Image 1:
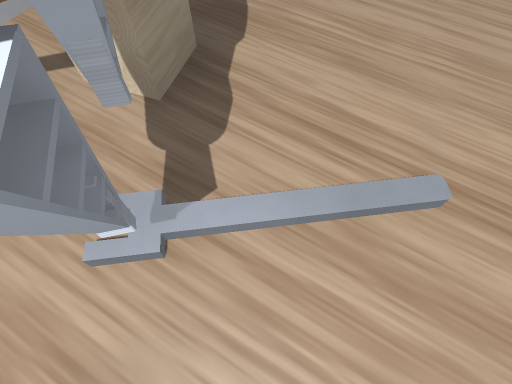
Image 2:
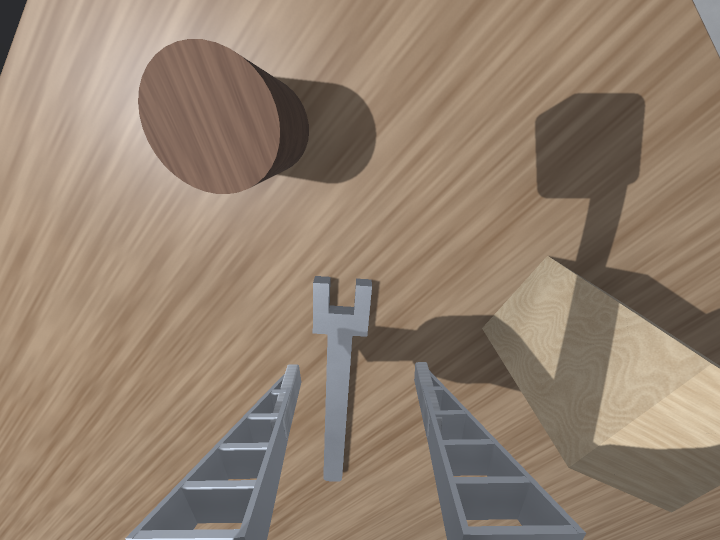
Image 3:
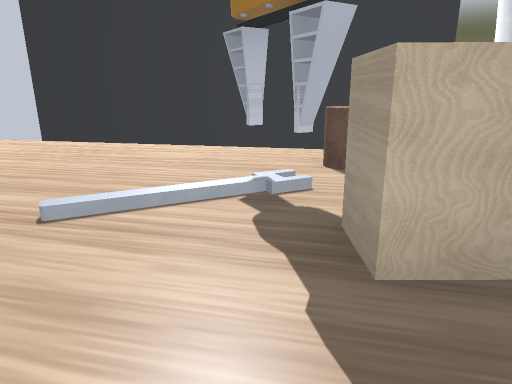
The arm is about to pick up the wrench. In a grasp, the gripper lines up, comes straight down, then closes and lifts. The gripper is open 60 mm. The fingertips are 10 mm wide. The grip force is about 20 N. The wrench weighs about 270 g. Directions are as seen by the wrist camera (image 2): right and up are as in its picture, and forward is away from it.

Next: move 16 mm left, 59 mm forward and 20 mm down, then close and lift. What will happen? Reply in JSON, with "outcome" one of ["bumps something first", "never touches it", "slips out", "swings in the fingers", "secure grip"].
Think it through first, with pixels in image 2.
Open fingertips: [294, 373] and [377, 371]
Their height above the table: 5 mm
Way in: clear.
The fingers overlap it by 5 mm from their tips.
Width at the pads: 16 mm
Once gripped, the pads press on it head-on.
Weight: about 270 g
Center of mass: [337, 387], 14 mm horizontally from the middle of where it's gripped
The pads can hold that.
Answer: {"outcome": "secure grip"}

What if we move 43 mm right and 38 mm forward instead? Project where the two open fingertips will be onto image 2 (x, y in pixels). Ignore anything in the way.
[378, 353] and [470, 351]

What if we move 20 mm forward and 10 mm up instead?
[307, 345] and [408, 343]

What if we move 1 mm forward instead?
[300, 372] and [414, 370]

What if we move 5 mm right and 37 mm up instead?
[310, 303] and [424, 300]

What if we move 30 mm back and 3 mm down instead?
[286, 404] and [427, 401]

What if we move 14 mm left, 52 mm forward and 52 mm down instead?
[295, 421] and [380, 420]

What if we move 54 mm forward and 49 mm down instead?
[315, 415] and [400, 414]
